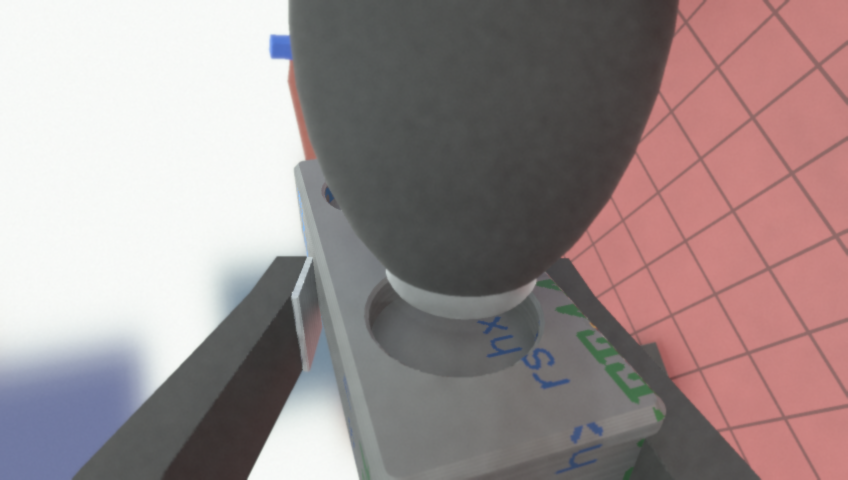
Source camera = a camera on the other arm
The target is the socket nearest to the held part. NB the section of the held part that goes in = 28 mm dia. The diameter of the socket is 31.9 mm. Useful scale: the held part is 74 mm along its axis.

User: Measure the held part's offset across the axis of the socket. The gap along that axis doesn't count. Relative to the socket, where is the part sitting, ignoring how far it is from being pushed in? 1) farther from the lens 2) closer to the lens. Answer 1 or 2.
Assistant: 1
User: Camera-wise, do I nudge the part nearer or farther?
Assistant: nearer
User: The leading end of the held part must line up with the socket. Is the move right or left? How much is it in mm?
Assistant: left, 1 mm
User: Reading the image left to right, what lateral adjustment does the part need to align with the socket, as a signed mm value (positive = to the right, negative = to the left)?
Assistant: -1 mm
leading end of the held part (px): (460, 271)
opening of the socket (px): (453, 309)
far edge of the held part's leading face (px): (462, 234)
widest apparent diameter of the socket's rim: 171 px
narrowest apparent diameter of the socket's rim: 112 px
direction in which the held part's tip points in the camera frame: [0.00, 0.84, 0.54]
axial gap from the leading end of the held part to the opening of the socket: 6 mm
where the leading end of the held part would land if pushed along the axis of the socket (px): (458, 297)
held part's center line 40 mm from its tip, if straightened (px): (475, 47)
